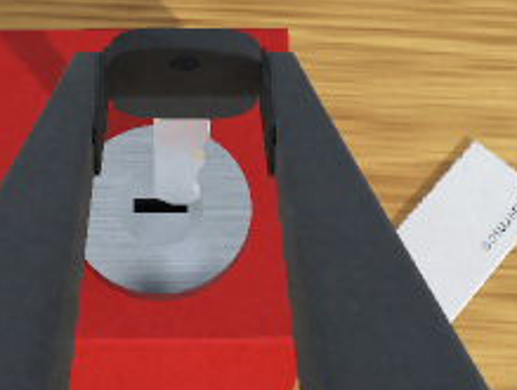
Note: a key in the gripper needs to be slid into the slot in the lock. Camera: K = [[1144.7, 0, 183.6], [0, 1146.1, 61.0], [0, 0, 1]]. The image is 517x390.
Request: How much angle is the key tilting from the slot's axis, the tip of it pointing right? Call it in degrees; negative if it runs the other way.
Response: -1

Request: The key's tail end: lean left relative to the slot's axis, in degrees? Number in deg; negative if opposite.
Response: -1

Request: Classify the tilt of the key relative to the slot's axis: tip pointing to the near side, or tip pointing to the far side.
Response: Far side

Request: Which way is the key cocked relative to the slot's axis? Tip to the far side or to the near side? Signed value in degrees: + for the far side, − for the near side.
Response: 2

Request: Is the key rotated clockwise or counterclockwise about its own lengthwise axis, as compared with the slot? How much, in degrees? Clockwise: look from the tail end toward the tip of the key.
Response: 0°

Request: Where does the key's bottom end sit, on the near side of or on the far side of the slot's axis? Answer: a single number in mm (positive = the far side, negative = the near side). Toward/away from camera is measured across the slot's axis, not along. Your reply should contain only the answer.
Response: 0.7

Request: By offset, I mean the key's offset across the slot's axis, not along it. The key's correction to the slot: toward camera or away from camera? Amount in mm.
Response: Toward camera, 0.7 mm.
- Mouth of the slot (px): (160, 206)
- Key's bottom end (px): (180, 198)
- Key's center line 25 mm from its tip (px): (182, 135)
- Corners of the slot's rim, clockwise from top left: (133, 198), (187, 198), (187, 213), (133, 213)
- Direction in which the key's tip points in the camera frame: [-0.01, 0.49, 0.87]
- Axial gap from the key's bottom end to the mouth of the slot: 1.2 mm
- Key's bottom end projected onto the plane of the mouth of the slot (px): (180, 201)
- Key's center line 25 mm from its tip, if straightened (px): (180, 131)
